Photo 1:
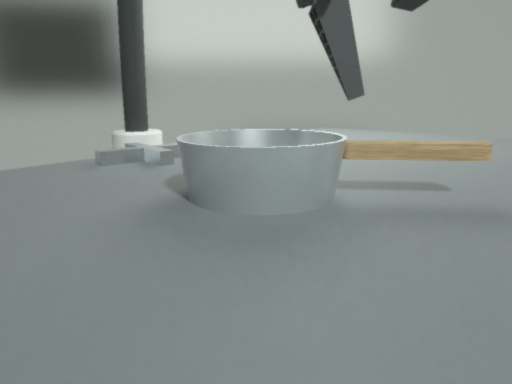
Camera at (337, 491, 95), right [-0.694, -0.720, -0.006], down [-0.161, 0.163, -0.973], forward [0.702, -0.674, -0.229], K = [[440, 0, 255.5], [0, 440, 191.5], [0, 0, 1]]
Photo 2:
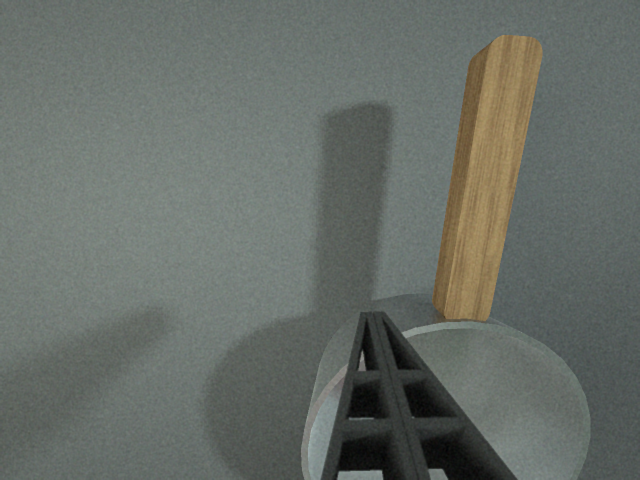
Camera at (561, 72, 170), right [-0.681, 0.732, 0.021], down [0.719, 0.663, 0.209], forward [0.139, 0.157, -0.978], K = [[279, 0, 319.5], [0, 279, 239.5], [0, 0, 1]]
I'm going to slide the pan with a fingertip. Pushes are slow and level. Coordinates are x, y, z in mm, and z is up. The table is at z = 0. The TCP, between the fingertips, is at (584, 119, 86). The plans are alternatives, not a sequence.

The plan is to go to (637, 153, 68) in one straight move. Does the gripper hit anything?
No

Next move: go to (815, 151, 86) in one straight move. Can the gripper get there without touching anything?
Yes.

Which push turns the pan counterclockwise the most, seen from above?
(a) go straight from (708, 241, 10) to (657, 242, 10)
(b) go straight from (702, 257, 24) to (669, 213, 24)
(a)

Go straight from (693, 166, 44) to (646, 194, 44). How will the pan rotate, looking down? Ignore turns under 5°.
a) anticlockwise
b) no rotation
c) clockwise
b

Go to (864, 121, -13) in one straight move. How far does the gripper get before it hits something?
About 252 mm

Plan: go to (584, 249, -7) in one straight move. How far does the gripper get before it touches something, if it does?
About 136 mm

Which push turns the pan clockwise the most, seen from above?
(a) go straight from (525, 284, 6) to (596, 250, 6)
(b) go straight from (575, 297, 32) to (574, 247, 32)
(a)

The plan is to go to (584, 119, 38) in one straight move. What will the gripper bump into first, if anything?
Nothing
